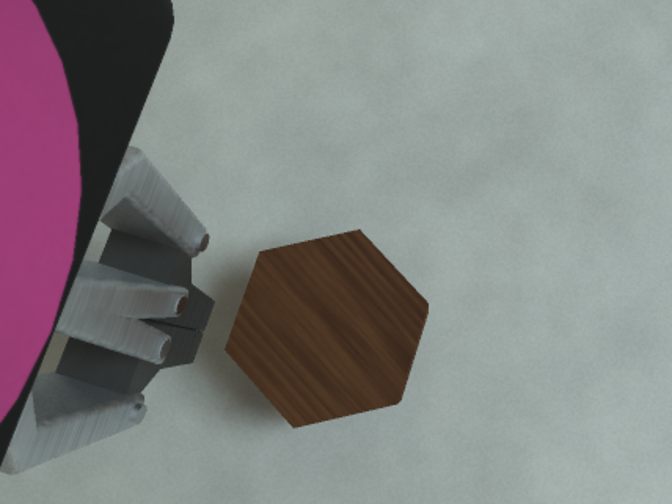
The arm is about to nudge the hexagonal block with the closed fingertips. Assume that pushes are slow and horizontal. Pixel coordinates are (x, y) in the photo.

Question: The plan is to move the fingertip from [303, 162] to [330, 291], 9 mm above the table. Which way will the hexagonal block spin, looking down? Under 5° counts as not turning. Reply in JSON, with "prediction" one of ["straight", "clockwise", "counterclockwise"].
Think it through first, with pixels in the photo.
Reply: In the photo, it goes mostly down.
The center of mass is at [334, 330].
The push's line passes through the center of mass.
Pushing down, through the center of mass, slides it with almost no turn.
Answer: {"prediction": "straight"}
